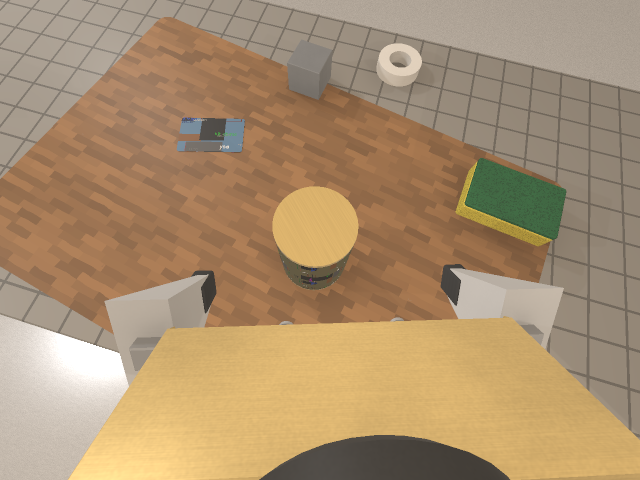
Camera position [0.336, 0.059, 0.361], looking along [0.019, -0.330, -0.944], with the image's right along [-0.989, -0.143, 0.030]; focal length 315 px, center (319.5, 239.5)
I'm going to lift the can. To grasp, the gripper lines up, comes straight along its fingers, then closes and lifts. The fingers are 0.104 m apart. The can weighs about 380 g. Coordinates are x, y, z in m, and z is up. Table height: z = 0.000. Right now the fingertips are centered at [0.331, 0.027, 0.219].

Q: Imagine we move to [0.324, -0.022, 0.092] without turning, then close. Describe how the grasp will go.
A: It slips out as the fingers close.
